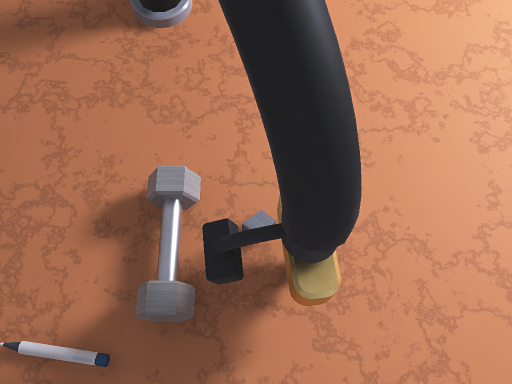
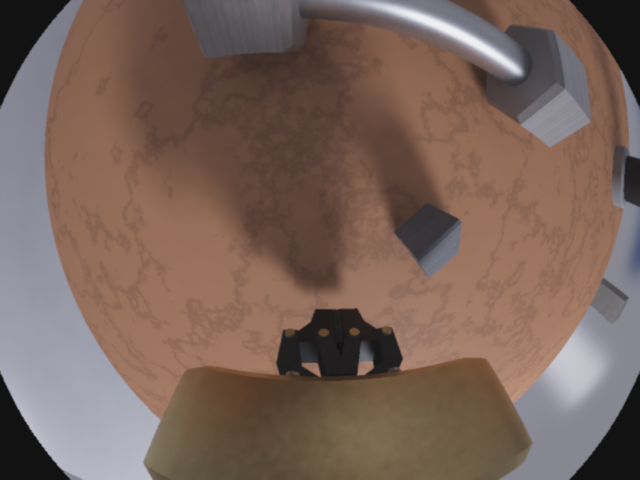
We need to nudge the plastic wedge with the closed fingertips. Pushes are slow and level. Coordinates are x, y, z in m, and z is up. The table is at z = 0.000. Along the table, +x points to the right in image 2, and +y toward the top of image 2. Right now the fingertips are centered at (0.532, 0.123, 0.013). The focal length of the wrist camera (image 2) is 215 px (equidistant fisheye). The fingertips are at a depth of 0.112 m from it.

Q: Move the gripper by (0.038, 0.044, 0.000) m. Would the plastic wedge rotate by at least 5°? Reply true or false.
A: true

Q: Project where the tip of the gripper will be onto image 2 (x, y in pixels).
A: (416, 245)
